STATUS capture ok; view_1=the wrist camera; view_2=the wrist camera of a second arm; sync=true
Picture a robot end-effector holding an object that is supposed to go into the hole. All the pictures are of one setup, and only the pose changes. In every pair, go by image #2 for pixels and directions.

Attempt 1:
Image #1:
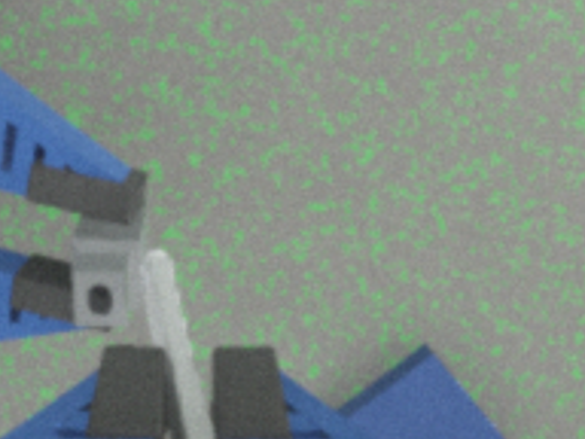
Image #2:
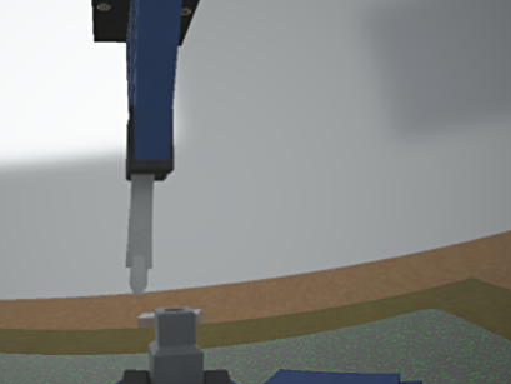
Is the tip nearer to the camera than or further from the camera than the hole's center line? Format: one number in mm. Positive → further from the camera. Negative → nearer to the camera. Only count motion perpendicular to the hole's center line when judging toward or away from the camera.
+6.8

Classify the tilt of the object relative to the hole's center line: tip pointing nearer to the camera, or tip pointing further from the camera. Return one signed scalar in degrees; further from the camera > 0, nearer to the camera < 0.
-7.6

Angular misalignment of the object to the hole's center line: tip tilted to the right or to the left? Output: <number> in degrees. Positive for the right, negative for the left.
-3.0

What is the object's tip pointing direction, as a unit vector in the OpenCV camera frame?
[-0.02, 0.97, -0.24]

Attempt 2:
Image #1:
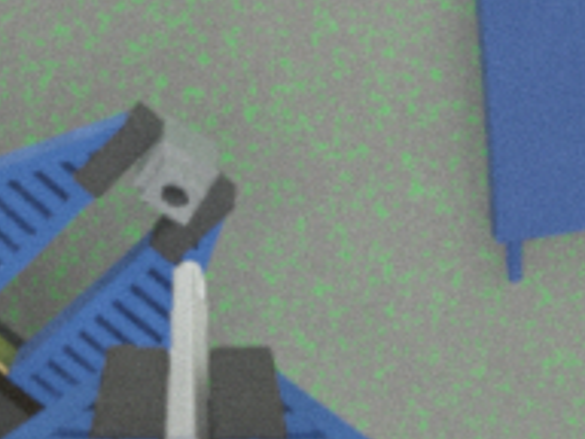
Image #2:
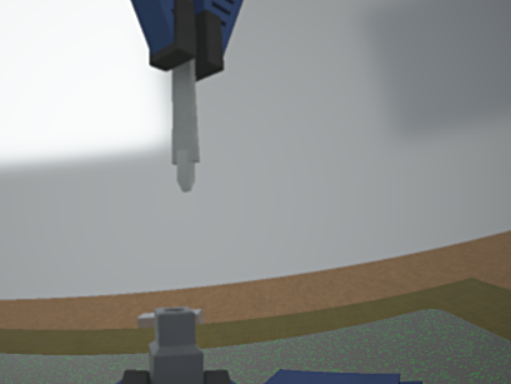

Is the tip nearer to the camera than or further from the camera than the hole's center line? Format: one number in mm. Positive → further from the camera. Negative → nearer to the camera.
+0.3

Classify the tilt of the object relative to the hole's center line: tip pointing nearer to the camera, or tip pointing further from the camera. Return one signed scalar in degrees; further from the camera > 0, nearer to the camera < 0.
0.0

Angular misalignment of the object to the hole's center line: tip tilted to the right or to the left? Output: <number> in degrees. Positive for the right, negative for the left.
0.0

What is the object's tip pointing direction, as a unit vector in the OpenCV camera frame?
[0.02, 0.99, -0.11]

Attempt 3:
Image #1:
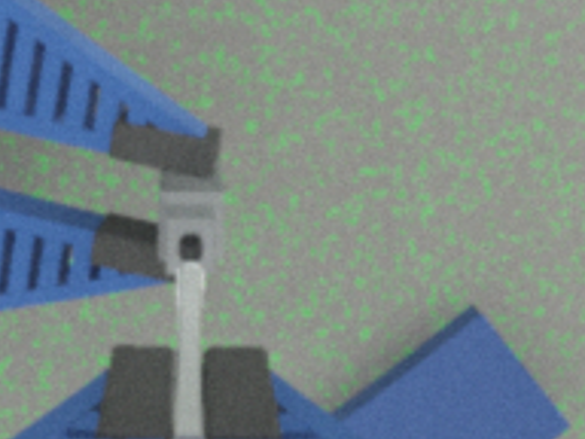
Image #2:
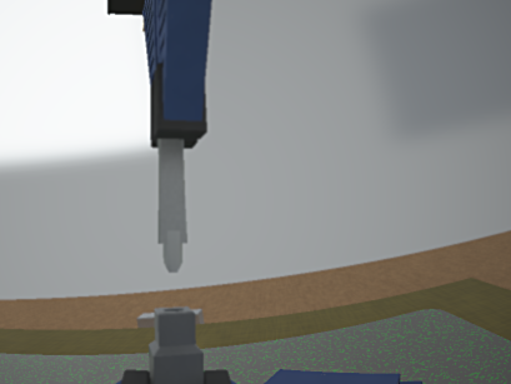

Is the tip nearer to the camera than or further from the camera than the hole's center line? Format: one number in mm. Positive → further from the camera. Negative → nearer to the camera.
0.0

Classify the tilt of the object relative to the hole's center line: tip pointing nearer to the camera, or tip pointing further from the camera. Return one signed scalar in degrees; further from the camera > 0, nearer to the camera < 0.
0.0

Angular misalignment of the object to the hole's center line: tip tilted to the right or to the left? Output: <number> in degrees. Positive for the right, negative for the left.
0.0

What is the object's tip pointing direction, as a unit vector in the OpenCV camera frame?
[0.02, 0.99, -0.11]

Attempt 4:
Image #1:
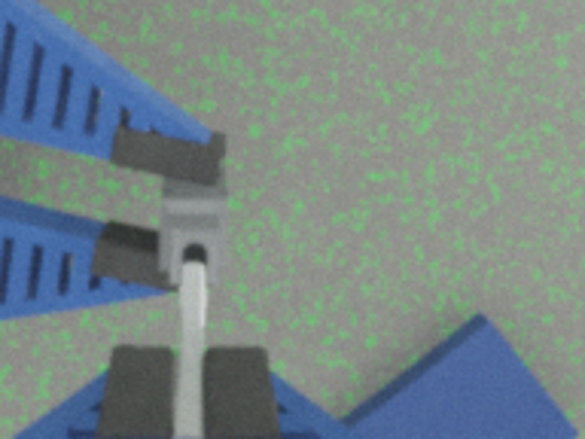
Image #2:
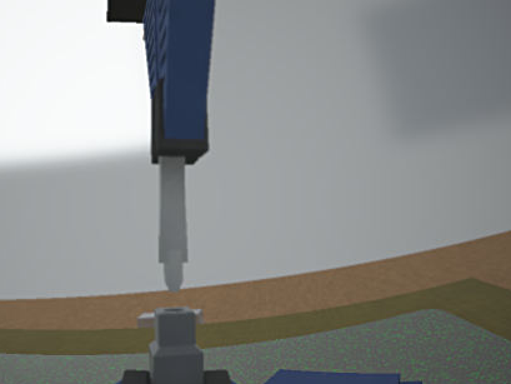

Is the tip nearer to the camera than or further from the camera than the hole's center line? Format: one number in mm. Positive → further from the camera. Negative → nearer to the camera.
-0.1

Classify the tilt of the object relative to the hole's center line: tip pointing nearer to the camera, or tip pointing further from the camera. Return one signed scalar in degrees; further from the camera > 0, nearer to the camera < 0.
+0.5

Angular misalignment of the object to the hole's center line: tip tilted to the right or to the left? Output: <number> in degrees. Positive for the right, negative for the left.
-0.2

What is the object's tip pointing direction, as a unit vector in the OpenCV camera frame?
[0.02, 0.99, -0.10]
